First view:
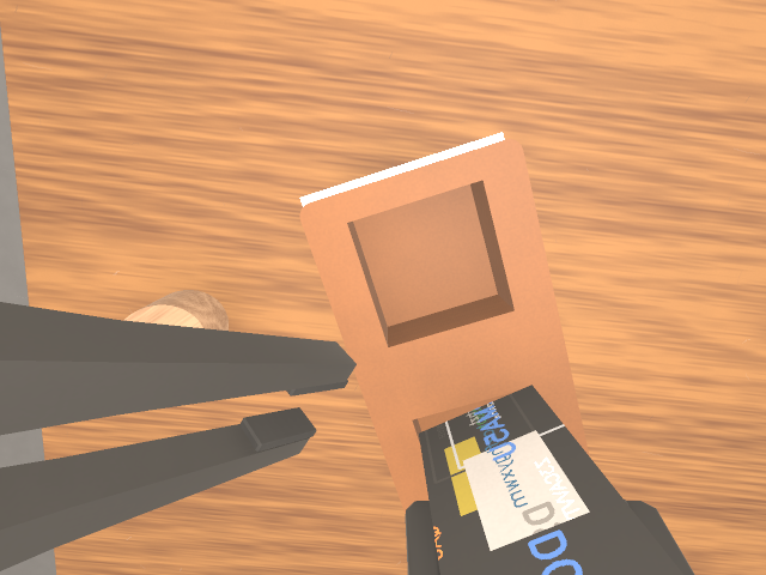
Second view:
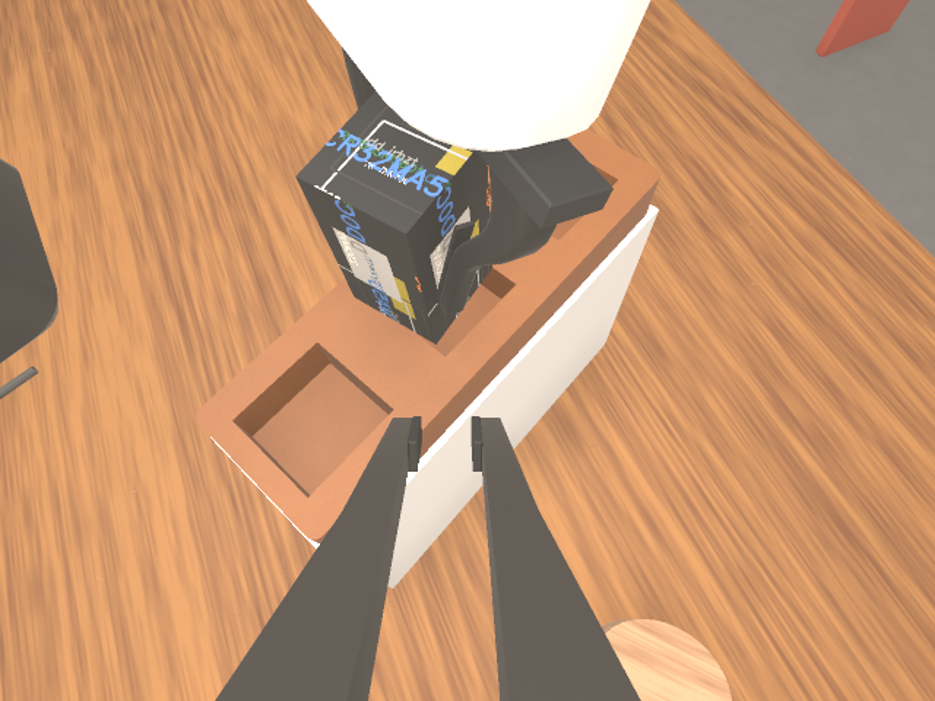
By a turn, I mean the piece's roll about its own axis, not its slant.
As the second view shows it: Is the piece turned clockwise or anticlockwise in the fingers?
Anticlockwise

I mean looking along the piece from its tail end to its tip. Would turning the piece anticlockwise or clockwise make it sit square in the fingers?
Clockwise

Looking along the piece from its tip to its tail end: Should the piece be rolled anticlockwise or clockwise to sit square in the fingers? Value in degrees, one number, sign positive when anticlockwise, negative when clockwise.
26
